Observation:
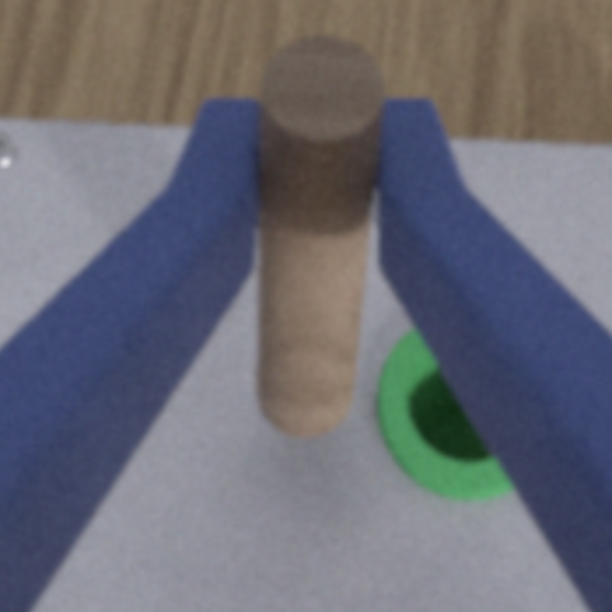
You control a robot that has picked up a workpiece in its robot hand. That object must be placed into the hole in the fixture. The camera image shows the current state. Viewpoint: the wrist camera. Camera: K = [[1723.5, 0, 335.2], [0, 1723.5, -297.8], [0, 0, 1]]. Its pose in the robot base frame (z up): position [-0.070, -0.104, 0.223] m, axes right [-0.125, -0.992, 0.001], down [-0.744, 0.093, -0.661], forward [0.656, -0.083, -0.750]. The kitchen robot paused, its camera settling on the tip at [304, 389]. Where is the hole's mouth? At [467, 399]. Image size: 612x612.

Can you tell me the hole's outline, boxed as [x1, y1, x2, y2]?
[406, 339, 527, 462]

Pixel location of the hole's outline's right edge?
[527, 405]

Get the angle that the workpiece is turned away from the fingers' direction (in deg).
60.1 degrees

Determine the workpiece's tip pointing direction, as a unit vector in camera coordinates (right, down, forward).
[-0.04, 0.73, 0.68]

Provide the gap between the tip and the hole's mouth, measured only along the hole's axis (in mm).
8.3 mm

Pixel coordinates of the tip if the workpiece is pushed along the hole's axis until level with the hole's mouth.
[305, 416]

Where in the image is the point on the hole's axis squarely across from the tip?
[471, 371]

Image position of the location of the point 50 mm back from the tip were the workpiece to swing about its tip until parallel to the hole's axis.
[297, 170]

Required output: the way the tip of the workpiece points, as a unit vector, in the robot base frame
[-0.09, 0.05, -0.99]

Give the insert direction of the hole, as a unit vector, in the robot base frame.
[0.00, 0.00, -1.00]

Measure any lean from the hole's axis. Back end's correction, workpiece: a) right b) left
b

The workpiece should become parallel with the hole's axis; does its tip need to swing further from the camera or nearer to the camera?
Further

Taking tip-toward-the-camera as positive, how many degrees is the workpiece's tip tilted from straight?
5.6 degrees

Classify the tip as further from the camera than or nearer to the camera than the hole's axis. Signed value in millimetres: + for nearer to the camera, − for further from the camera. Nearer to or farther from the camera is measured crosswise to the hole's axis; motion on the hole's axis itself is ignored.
3.3

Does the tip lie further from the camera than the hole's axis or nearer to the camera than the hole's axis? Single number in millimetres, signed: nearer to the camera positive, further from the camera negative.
3.3

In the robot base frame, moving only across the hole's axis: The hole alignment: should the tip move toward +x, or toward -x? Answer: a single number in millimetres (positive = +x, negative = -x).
-0.4
